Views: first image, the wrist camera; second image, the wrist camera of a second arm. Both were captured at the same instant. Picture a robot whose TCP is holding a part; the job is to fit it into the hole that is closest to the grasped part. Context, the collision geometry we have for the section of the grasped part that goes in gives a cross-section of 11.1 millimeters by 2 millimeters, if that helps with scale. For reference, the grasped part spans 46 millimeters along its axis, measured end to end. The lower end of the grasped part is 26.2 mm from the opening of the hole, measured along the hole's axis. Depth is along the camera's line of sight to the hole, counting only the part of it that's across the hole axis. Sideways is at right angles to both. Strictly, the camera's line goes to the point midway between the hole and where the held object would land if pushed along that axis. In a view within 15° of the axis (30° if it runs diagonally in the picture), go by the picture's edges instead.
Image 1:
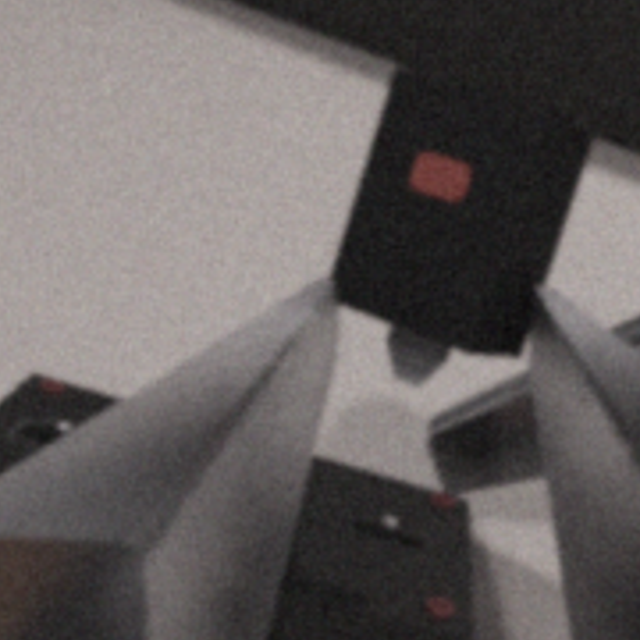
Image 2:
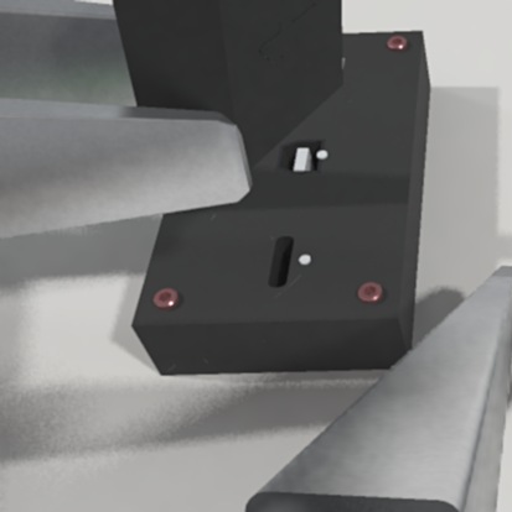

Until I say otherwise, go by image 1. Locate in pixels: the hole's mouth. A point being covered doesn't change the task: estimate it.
(389, 535)
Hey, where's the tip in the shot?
(405, 383)
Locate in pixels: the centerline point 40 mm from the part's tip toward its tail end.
(484, 141)
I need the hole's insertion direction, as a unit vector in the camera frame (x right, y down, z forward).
[-0.29, 0.92, 0.26]
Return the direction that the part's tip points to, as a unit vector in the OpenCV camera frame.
[-0.31, 0.95, 0.10]
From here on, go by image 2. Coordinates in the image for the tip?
(250, 142)
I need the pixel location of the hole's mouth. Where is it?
(281, 261)
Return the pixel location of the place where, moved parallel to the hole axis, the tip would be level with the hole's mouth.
(284, 241)
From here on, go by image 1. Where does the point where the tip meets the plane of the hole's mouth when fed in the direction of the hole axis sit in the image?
(359, 526)
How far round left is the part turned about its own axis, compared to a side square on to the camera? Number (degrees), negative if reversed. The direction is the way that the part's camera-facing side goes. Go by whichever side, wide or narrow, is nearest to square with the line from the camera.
26
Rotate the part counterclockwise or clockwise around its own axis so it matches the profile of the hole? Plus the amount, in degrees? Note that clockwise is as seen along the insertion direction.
Counterclockwise, 30 degrees
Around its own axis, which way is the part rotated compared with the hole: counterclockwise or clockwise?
Clockwise
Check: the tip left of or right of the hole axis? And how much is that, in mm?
Left, 5.0 mm
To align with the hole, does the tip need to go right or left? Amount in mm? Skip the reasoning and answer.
Right, 5.0 mm
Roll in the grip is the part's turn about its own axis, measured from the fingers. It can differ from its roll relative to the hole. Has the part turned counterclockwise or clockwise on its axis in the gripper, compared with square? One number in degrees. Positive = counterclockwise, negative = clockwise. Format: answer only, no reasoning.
-27
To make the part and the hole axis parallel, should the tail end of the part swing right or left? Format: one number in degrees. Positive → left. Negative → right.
0
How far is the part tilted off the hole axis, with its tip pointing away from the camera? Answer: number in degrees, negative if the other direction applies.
-10
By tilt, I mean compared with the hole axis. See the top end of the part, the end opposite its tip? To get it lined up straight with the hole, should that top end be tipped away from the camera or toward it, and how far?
Toward the camera, 10 degrees.
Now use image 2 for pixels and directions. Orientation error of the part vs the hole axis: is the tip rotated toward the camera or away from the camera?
Away
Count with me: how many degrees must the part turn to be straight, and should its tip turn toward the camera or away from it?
5 degrees, toward the camera.
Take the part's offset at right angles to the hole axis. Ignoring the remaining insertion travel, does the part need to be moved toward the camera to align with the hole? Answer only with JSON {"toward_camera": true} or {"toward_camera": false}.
{"toward_camera": true}
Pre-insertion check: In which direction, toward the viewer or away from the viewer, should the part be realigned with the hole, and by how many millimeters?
Toward the viewer, 4.6 mm
